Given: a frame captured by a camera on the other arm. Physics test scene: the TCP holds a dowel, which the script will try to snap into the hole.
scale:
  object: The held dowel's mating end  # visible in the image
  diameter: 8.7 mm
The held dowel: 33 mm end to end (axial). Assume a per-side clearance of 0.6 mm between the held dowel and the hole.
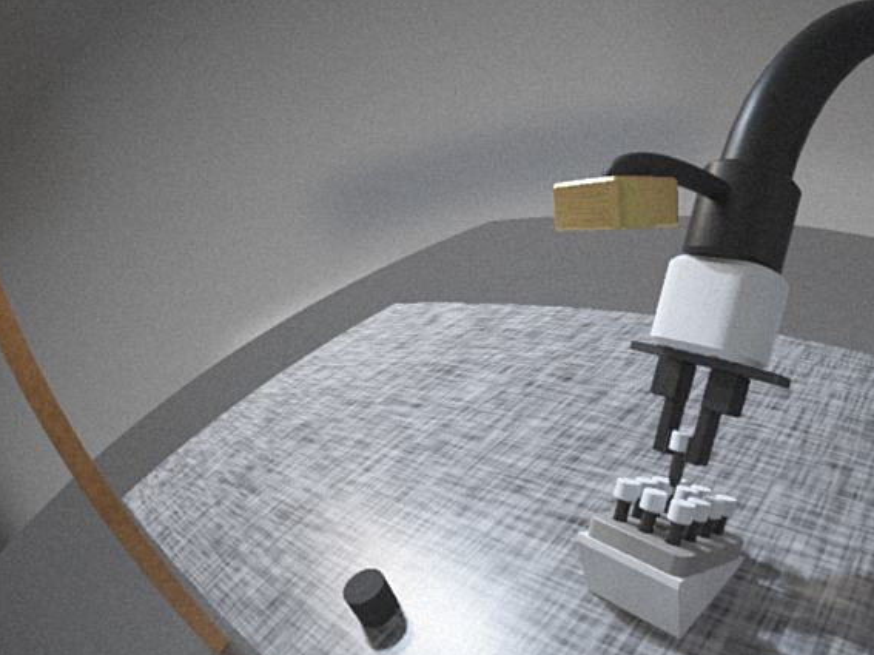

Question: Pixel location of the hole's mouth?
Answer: [662, 528]
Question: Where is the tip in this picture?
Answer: [672, 486]
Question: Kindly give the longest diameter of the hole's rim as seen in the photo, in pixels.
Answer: 16
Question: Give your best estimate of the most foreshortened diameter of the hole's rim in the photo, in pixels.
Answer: 4
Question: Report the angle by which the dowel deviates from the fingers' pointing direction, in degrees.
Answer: 3
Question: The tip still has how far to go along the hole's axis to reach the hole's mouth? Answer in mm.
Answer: 26.7 mm
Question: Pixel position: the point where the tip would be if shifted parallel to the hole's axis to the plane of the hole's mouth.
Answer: [661, 527]
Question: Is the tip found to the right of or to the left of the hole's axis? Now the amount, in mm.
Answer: 0.6 mm left
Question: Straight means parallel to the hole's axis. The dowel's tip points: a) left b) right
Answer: b
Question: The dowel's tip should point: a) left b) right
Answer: a
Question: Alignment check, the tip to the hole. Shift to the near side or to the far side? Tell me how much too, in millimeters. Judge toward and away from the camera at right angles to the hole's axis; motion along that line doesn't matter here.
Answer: Unclear from this view: somewhere between 12.0 mm to the near side and 3.0 mm to the far side. I'd look again from closer, or from another side.
